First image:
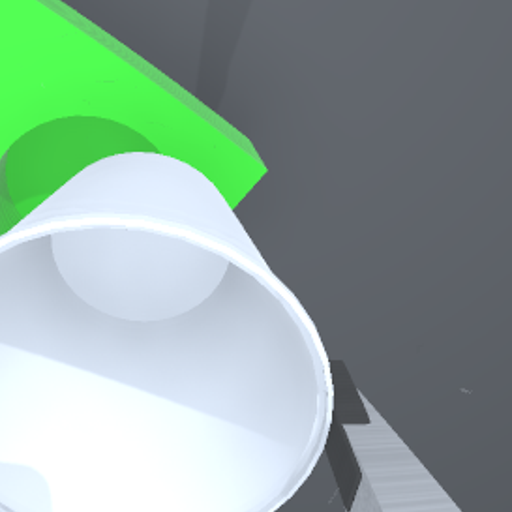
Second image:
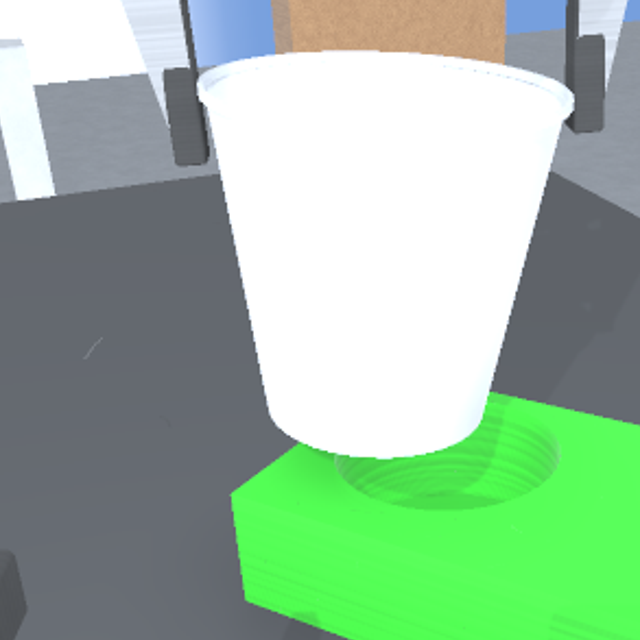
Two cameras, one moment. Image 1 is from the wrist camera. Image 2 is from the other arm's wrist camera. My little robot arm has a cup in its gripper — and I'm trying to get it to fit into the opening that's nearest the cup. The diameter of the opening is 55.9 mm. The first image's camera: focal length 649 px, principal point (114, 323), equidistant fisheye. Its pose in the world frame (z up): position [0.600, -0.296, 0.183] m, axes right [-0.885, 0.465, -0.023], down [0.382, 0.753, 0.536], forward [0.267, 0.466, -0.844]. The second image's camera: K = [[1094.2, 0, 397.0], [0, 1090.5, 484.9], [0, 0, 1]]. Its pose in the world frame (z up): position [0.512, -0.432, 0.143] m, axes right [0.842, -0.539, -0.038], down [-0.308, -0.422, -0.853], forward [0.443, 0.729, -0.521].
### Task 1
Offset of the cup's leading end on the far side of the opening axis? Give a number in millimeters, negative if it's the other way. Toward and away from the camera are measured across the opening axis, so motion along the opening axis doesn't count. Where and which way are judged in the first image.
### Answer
4.1

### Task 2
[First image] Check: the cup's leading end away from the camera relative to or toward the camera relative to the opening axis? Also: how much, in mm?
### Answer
away, 4.1 mm

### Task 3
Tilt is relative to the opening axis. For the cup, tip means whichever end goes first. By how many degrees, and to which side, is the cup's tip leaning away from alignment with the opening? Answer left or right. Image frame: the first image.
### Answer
4 degrees, right

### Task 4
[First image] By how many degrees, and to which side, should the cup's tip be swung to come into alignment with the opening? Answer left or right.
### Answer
4 degrees, left

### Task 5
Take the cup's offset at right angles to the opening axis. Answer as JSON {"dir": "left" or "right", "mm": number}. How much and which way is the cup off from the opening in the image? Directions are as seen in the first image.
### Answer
{"dir": "right", "mm": 16.9}
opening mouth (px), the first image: (83, 209)
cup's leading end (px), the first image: (141, 242)
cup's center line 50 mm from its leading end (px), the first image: (125, 343)
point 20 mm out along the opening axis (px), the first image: (78, 238)
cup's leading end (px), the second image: (375, 405)
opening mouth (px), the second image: (446, 449)
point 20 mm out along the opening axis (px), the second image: (445, 376)
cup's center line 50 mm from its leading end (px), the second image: (382, 203)
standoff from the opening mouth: 11.1 mm
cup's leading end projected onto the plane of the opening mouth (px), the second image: (378, 444)
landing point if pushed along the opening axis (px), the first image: (140, 226)
